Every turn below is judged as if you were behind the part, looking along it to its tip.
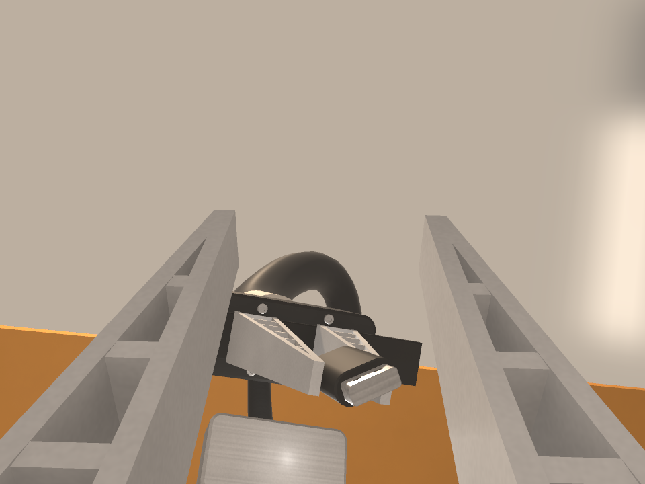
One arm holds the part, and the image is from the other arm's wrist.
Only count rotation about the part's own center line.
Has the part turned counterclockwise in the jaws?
No
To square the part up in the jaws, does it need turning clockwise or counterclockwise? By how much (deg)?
Counterclockwise, 29 degrees
